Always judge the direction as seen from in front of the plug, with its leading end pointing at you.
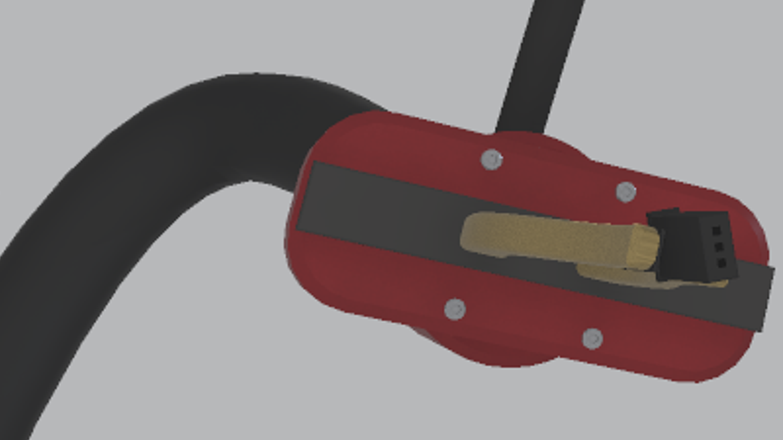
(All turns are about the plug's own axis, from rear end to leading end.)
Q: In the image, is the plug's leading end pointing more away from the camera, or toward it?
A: Toward
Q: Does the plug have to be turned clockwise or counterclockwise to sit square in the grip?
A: Clockwise
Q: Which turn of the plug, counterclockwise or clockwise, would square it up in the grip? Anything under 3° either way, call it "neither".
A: Clockwise
